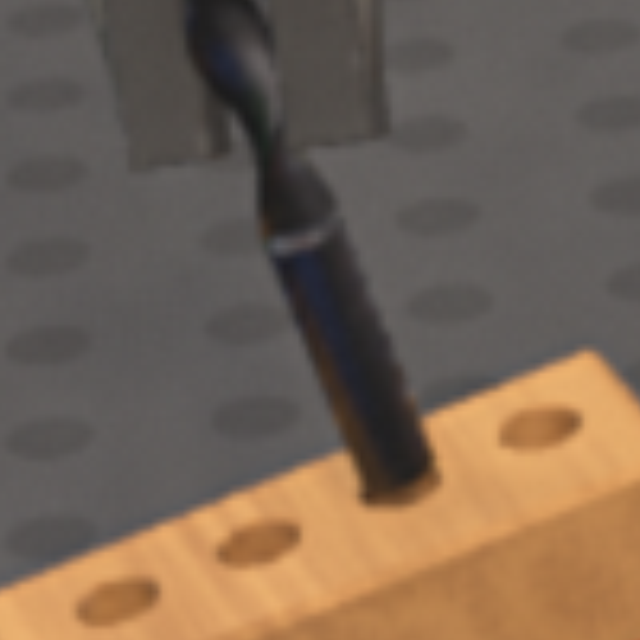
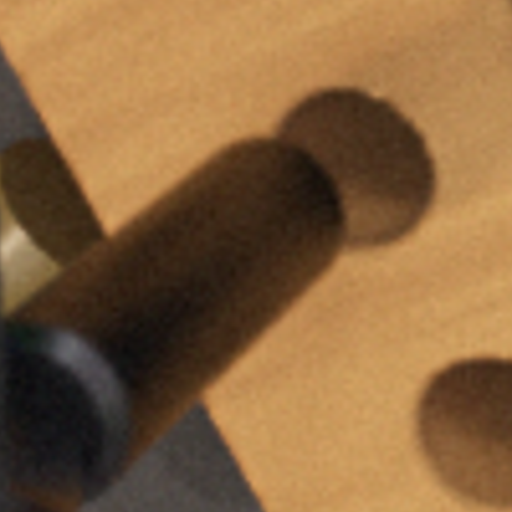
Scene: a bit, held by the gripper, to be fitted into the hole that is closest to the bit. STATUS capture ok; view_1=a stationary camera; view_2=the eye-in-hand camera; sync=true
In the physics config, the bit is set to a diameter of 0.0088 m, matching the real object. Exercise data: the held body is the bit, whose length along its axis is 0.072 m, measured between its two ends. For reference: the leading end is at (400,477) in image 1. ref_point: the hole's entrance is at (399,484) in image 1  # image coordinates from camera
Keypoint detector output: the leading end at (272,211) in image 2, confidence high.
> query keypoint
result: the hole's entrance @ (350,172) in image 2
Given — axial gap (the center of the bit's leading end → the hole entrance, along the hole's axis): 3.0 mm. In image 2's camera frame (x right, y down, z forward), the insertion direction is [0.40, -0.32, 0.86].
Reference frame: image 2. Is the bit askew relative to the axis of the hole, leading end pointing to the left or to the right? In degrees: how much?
0°
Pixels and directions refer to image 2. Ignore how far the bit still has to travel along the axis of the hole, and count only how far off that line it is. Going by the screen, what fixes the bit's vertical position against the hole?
Bring it higher
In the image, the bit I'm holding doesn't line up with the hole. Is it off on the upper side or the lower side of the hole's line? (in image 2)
lower
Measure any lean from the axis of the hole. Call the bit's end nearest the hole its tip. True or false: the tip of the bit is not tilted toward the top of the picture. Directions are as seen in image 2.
True
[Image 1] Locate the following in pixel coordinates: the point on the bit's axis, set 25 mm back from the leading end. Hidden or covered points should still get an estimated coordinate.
(322,280)
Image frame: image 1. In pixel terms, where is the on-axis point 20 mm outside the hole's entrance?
(353,326)
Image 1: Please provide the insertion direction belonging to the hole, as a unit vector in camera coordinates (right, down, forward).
[0.26, 0.78, 0.56]
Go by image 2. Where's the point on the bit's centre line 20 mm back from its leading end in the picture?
(133,333)
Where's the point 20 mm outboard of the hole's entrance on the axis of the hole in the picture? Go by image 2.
(219,322)
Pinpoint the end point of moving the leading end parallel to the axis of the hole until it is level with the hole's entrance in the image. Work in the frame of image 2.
(290,191)
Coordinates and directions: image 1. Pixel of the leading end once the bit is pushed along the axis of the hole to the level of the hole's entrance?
(407,500)
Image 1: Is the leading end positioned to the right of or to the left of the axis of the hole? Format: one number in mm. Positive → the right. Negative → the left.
0.3
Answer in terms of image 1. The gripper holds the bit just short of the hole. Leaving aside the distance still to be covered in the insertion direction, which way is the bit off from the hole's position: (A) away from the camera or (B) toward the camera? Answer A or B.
B
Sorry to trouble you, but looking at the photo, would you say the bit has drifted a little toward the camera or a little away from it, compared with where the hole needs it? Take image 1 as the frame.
toward
